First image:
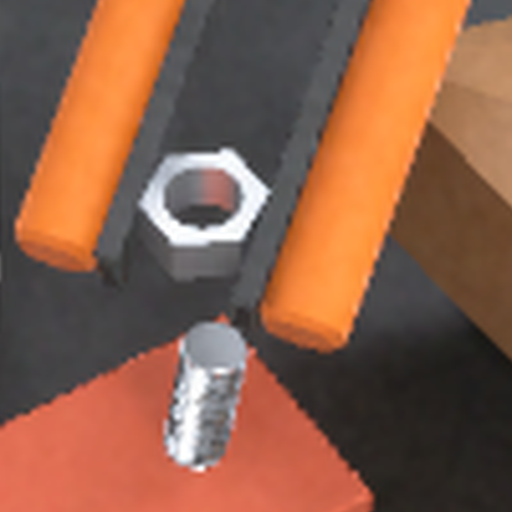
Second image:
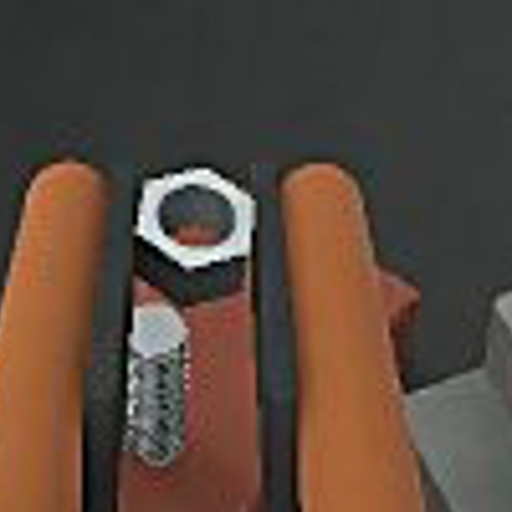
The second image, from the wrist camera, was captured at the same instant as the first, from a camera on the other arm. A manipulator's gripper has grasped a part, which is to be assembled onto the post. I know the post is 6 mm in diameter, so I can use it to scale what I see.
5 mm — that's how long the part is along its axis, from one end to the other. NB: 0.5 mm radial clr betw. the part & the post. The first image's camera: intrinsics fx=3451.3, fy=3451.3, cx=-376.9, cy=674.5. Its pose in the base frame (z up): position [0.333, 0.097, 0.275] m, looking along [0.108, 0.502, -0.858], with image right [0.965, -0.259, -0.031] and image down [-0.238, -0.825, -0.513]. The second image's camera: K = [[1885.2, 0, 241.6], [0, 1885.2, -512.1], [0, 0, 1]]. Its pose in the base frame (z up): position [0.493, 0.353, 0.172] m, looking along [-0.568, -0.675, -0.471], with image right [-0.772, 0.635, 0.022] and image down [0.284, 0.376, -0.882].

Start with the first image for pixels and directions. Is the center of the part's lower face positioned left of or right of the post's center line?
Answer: Left
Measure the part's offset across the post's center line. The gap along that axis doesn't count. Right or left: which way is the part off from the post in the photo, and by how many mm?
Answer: Left, 2.8 mm
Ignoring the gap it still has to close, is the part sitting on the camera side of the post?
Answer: No
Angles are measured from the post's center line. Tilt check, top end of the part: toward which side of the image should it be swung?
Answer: Right
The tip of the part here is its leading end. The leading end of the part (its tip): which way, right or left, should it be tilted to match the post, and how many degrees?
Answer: Left, 6°
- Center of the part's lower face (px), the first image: (203, 234)
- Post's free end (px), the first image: (214, 346)
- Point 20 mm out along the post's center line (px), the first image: (242, 205)
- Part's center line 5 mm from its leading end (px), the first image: (203, 198)
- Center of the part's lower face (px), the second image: (190, 259)
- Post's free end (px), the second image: (153, 329)
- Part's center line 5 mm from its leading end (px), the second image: (196, 217)
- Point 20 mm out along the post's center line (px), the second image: (153, 171)
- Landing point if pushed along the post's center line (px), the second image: (188, 350)
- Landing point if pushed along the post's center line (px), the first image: (188, 317)
